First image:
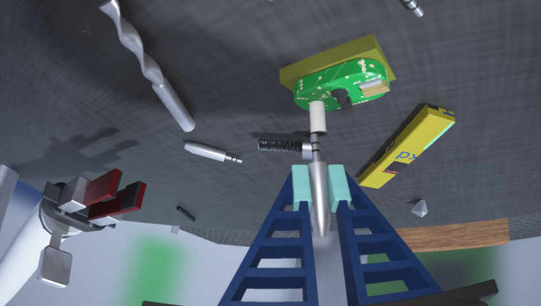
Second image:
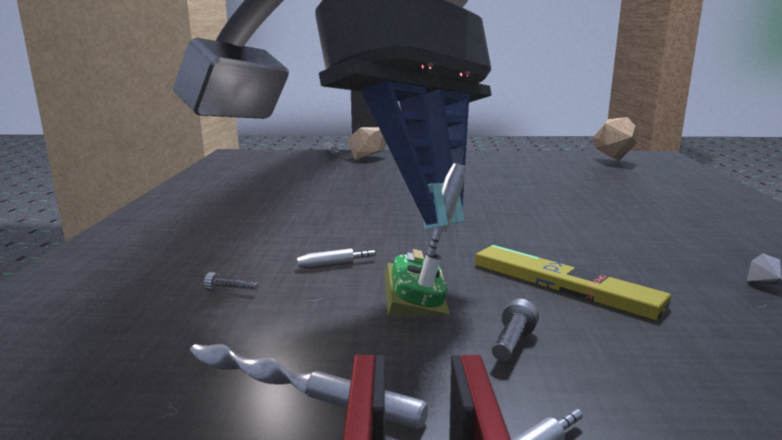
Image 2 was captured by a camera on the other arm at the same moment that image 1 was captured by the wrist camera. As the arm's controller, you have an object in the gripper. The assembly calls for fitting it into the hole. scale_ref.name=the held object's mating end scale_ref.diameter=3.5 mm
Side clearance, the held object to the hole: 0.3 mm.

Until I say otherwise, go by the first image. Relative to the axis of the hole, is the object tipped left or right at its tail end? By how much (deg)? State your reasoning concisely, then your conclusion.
Tip at (314, 133)
30 mm back along its center line: (319, 200)
If it were straight, that would be at (316, 200)
The difference has a component of 2.9 px right
At about 2.35 px/mm, that's 2.9 / 2.35 = 1.2 mm
Its tail end leans asin(1.2 / 30) = 2° that way, so its tip points left
Answer: 2° right
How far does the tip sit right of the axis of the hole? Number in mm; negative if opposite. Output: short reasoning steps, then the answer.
Tip at (314, 133), hole at (318, 134)
Gap along the axis ≈ 0.2 mm
Pushed straight in, it lands at (314, 133)
Its miss has a component of 4.4 px left
Scale that way ≈ 2.21 px/mm
Offset = 4.4 / 2.21 = 2.0 mm
Answer: -2.0
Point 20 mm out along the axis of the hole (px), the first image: (320, 177)
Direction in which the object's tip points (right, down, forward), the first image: [-0.04, -0.96, 0.28]
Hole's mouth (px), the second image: (433, 255)
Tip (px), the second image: (430, 255)
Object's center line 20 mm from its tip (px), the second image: (442, 216)
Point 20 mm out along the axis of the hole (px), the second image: (445, 217)
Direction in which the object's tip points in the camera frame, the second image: [-0.27, 0.92, 0.26]
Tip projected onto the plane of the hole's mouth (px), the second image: (430, 255)
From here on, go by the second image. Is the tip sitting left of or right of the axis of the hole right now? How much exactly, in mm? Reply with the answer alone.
1.6 mm left
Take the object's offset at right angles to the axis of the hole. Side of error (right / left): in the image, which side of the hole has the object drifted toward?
Left
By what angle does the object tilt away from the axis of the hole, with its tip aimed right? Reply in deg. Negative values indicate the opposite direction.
-1
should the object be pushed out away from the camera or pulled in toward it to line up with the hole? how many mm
pushed out away from the camera, 1.6 mm
